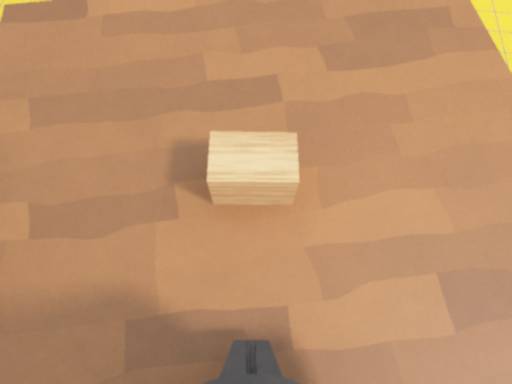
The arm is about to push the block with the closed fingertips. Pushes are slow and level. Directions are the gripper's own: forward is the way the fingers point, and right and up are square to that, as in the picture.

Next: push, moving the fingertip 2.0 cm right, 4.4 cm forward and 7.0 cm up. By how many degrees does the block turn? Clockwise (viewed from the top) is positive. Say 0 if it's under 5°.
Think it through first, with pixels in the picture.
The push goes from (251, 348) to (288, 173).
In the picture, it goes mostly up.
The center of mass is at (253, 170).
The push's line passes right of the center of mass.
Pushing up, right of the center of mass, turns it counterclockwise.
Answer: -34
